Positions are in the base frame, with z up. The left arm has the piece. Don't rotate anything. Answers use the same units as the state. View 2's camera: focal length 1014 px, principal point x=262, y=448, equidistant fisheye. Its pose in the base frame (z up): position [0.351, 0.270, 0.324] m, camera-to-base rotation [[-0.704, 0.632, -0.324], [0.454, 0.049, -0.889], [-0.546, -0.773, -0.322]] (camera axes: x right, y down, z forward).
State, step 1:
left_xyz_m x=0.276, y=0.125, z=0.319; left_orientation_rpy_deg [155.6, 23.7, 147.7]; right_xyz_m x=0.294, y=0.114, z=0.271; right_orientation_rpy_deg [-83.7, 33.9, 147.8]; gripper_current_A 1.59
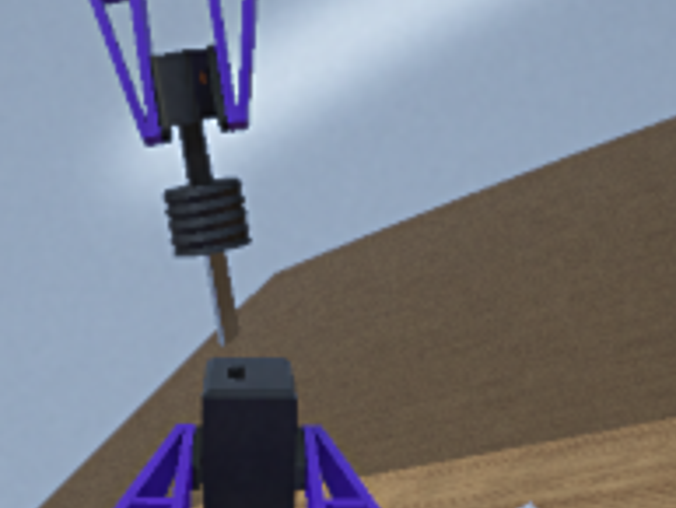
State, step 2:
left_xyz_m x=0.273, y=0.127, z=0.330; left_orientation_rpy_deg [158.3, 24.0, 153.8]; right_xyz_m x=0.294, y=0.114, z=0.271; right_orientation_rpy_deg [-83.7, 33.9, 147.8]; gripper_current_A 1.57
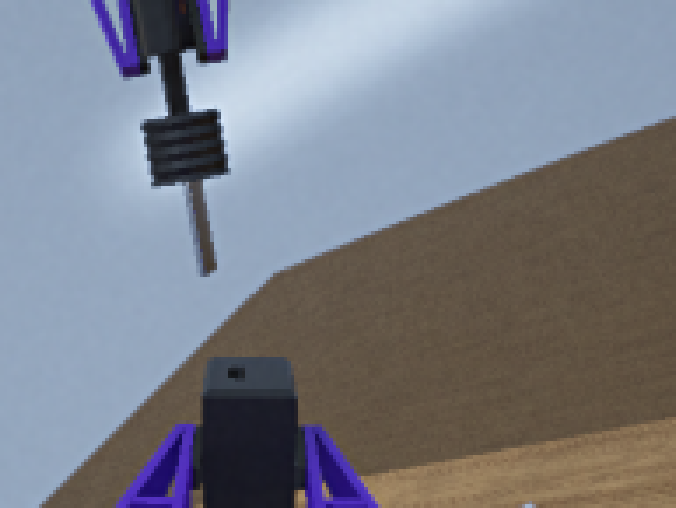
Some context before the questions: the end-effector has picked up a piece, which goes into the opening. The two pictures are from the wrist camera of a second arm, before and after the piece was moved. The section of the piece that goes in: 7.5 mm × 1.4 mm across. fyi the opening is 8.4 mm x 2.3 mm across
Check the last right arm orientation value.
[-83.7, 33.9, 147.8]
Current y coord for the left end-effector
0.127 m
